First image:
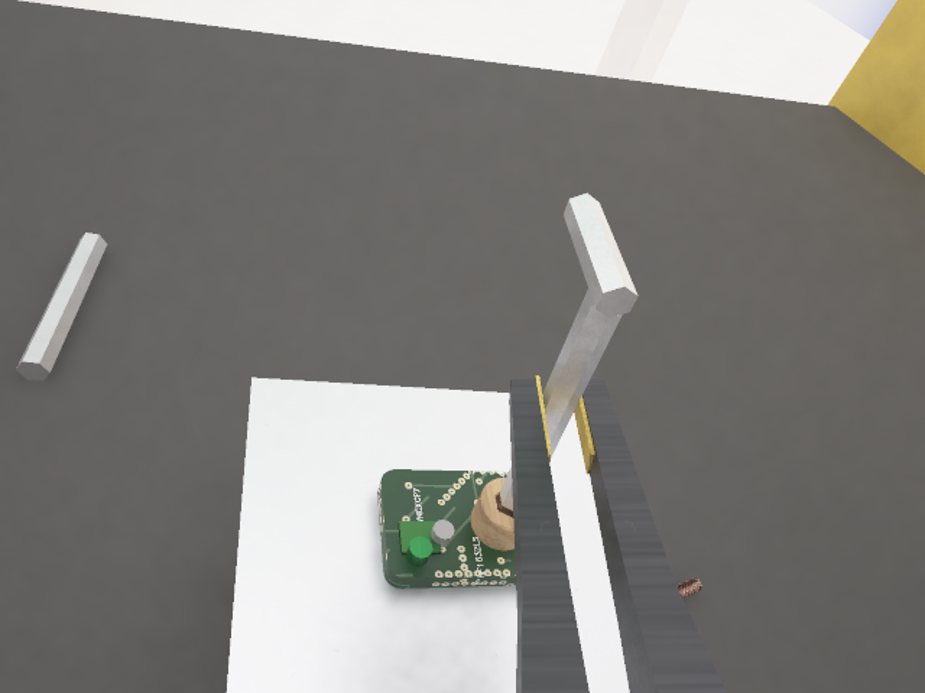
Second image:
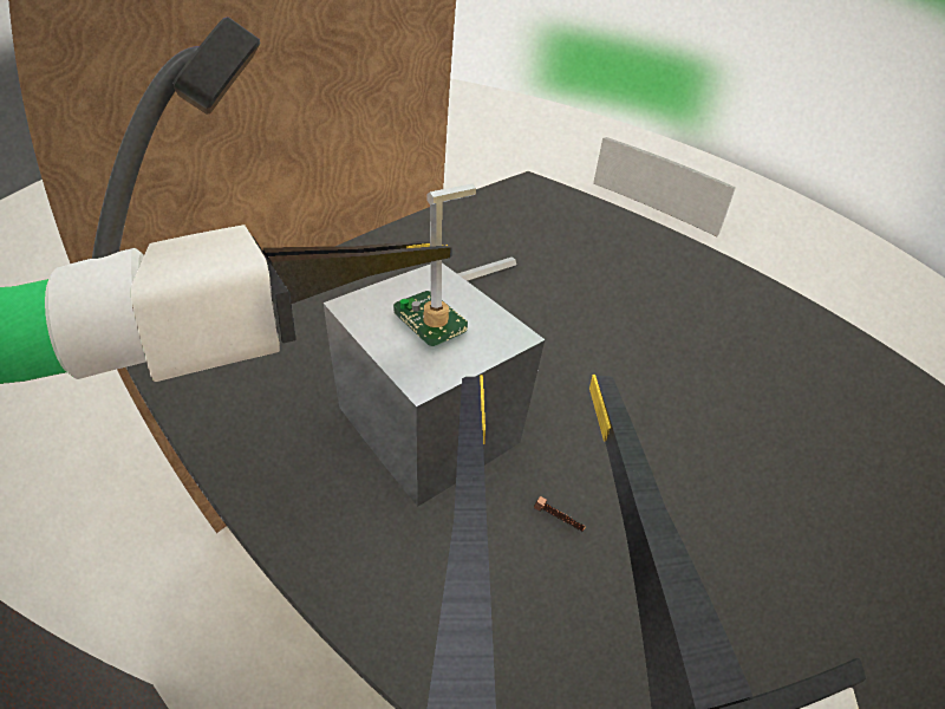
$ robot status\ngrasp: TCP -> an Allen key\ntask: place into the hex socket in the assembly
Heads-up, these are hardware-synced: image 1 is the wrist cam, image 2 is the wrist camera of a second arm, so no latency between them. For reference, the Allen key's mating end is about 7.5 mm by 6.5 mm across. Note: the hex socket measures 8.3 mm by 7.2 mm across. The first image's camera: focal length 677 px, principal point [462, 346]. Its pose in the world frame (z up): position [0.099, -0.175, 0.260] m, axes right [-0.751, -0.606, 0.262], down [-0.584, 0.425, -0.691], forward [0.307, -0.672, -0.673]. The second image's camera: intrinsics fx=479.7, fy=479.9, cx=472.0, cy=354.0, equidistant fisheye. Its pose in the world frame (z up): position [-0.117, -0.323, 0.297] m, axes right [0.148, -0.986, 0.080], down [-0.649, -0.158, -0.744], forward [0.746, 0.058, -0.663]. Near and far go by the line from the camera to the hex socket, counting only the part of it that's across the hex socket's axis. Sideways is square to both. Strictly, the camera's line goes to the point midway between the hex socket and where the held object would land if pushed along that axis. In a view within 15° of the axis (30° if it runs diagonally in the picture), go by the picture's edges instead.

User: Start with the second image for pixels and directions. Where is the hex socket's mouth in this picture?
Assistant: [436, 307]
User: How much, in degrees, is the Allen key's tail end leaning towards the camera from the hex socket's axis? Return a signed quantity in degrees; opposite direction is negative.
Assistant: -3
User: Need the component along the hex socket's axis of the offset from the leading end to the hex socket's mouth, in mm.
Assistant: 1.4 mm
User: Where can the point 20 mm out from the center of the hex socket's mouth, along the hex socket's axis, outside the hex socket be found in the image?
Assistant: [437, 279]
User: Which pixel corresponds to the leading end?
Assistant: [436, 305]
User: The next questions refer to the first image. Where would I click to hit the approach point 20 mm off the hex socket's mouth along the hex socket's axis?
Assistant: [537, 456]
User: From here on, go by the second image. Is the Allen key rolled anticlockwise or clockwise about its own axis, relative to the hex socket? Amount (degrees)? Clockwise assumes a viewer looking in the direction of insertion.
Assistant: Clockwise, 3°
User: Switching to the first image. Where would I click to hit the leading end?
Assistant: [512, 500]
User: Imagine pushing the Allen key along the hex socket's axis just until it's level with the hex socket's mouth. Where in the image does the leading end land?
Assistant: [511, 503]
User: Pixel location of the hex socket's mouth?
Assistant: [510, 502]
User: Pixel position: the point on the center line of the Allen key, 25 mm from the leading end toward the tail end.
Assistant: [540, 440]
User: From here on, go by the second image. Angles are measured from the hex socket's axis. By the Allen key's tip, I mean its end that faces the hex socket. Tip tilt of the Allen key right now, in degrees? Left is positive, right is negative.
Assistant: -2°
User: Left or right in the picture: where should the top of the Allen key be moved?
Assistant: Right
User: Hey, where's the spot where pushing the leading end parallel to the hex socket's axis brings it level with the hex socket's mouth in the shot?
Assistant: [436, 307]
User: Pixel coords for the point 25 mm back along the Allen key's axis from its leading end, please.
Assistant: [436, 269]
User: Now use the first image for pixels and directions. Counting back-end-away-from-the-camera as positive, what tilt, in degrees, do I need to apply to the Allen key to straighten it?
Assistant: 2 degrees
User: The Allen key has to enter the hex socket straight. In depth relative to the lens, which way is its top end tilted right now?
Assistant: Toward the lens
